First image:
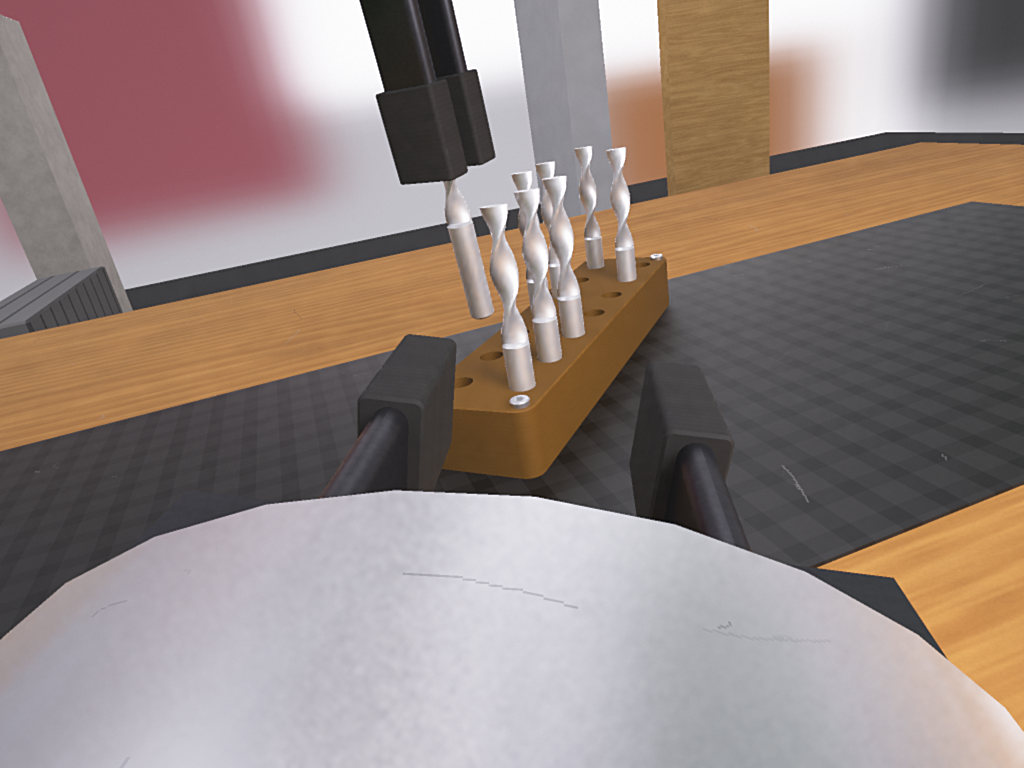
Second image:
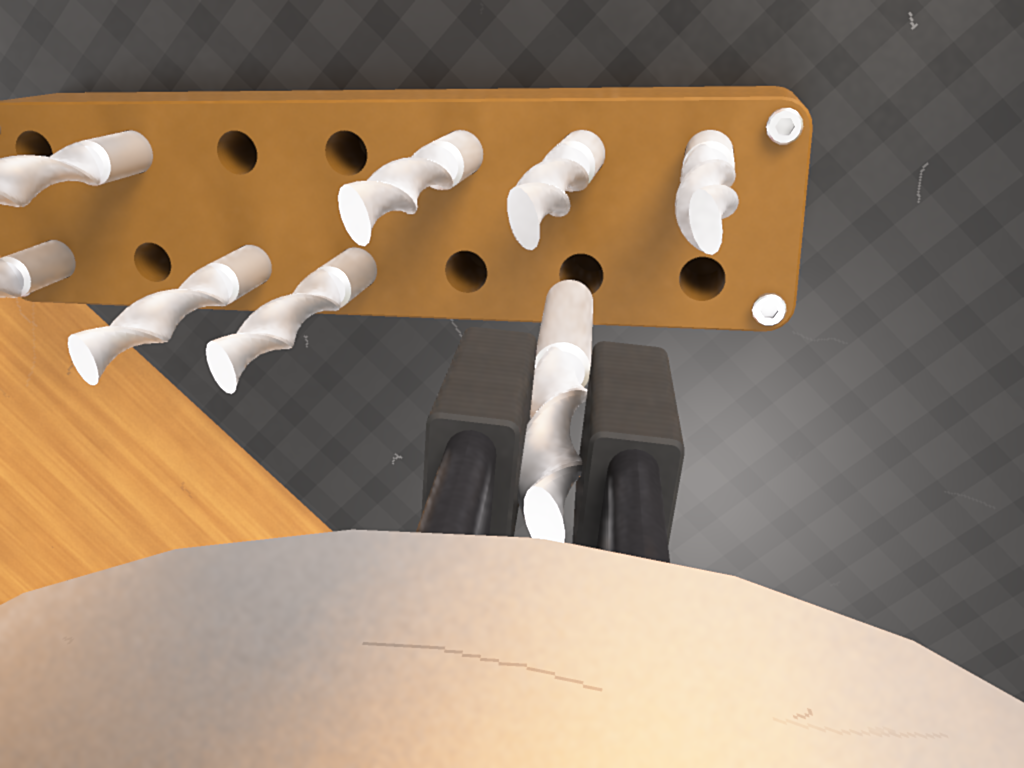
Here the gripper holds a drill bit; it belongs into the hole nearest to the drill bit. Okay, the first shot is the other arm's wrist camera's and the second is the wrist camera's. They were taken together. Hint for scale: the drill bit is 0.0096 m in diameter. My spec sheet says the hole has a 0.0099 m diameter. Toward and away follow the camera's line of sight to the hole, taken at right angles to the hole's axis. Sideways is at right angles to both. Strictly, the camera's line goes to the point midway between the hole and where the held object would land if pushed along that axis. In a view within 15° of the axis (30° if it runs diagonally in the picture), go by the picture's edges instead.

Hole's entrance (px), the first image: (491, 355)
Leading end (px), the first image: (482, 315)
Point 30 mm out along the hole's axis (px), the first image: (478, 285)
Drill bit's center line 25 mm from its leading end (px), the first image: (468, 256)
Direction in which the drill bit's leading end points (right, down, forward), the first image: [0.21, 0.86, 0.48]
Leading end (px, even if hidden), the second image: (569, 301)
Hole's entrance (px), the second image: (581, 275)
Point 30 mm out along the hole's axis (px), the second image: (560, 317)
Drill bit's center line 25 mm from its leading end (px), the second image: (564, 343)
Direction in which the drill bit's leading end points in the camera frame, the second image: [0.09, -0.38, 0.92]
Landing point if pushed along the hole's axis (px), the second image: (581, 278)
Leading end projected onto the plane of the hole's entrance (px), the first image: (490, 355)

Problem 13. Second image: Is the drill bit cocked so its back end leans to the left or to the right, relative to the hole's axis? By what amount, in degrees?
Right, 6 degrees

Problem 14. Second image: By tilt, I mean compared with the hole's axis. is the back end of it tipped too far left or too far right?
right
